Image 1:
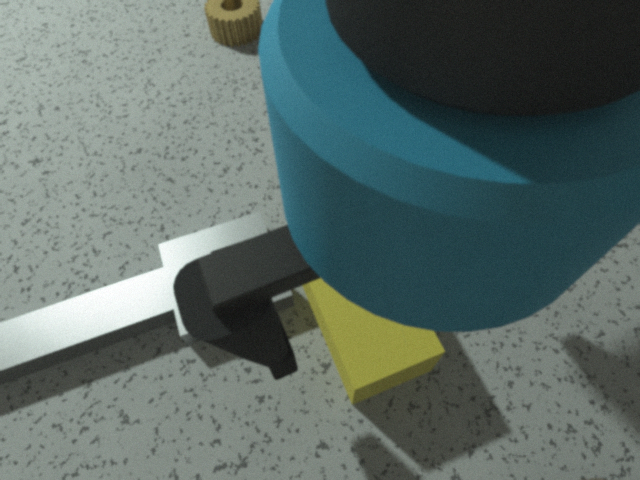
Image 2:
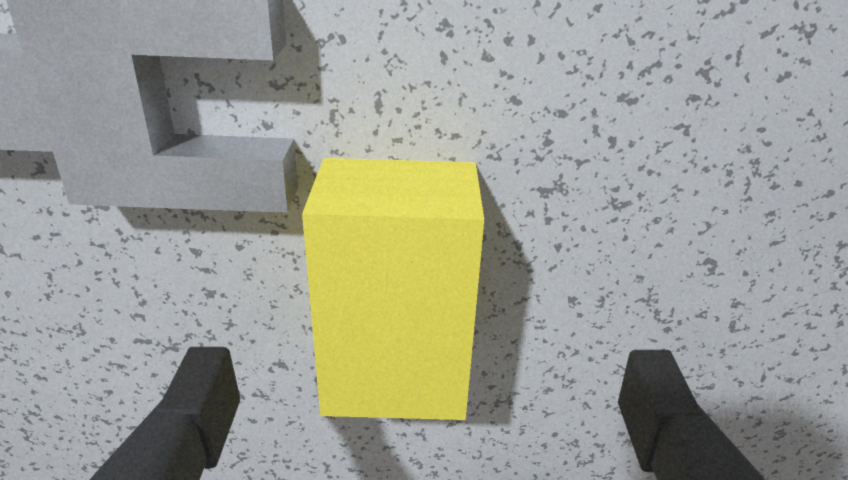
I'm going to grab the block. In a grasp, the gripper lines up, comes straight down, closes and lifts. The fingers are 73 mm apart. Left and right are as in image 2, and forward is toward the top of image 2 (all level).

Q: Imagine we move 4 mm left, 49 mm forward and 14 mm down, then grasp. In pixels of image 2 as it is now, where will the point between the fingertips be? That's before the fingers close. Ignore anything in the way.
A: (404, 100)

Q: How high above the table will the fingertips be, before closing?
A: 15 mm

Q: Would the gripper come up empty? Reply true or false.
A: true

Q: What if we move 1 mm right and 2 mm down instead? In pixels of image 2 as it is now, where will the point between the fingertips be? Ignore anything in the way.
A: (434, 368)

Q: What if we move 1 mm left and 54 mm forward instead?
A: (424, 98)
